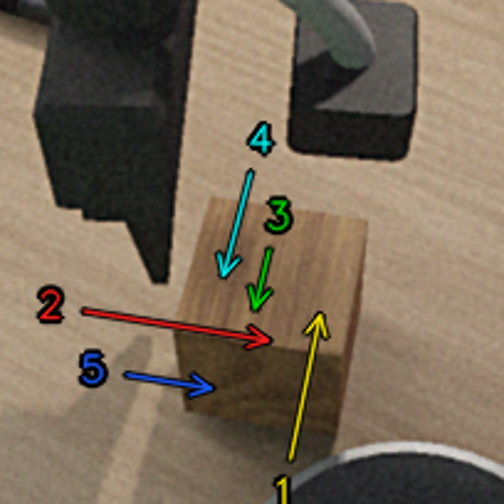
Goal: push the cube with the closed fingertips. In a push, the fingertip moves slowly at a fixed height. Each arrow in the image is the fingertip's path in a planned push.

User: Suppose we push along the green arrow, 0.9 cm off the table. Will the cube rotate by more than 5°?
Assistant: Yes.
